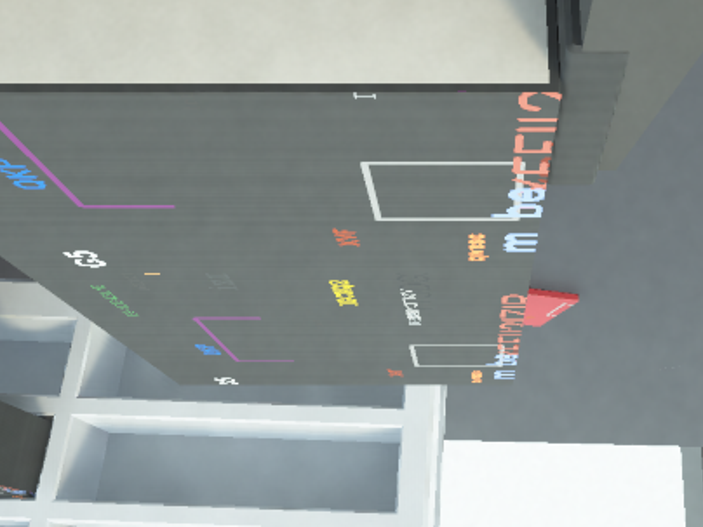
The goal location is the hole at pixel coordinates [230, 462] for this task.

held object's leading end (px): x=348, y=349
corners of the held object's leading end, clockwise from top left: x=189, y=315, x=511, y=315, x=512, y=385, x=179, y=385
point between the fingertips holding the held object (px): x=236, y=132
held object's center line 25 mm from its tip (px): x=331, y=317
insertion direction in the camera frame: [0.00, 0.46, 0.89]
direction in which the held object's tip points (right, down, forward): [0.00, 0.46, 0.89]
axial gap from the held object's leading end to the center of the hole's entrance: 11.2 mm
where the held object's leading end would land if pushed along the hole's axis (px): x=354, y=361
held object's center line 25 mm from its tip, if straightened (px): x=331, y=317
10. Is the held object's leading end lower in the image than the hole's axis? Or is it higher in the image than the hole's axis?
higher
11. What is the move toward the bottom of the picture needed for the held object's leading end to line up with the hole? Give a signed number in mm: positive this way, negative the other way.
20.4
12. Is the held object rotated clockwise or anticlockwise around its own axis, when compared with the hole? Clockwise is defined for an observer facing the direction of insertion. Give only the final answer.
anticlockwise
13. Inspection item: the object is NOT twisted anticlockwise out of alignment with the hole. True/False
False
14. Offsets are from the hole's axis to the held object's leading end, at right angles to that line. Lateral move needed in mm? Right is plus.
-24.2 mm
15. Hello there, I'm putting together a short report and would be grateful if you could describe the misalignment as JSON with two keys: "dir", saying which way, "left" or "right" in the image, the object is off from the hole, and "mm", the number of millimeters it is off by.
{"dir": "right", "mm": 24.2}
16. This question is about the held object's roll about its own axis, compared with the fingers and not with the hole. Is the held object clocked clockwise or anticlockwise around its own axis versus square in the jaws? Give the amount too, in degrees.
0°
